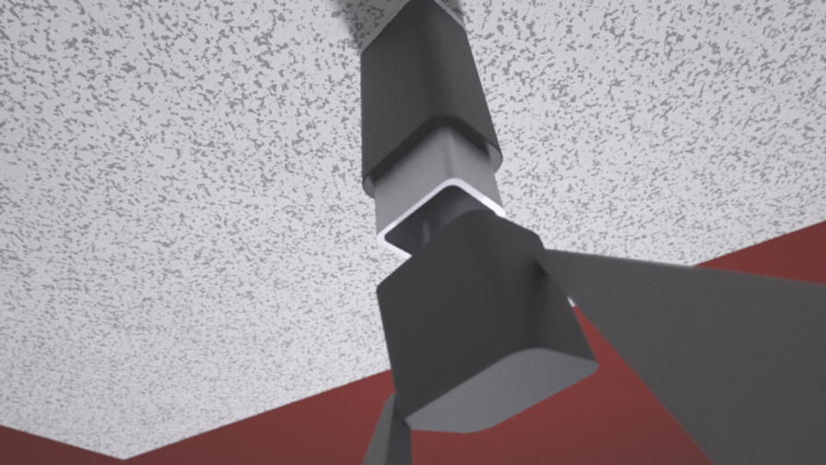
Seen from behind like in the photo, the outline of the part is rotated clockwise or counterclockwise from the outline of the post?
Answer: counterclockwise
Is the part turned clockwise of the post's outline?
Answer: No.
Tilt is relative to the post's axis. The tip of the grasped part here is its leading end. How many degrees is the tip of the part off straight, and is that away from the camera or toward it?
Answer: 4°, toward the camera
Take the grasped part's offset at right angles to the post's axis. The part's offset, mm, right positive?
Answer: 3.0 mm
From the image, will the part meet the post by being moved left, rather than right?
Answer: Yes
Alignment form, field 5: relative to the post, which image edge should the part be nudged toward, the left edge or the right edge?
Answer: Left edge
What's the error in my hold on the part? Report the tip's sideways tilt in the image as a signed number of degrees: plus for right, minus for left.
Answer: -7°
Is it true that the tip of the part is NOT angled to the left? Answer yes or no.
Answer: no
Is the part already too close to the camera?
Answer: Yes
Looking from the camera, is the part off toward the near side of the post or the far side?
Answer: Near side
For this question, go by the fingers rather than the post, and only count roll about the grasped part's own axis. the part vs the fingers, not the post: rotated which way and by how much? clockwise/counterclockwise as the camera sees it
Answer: counterclockwise, 13°
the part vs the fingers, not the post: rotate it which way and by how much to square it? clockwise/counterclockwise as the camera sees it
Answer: clockwise, 13°
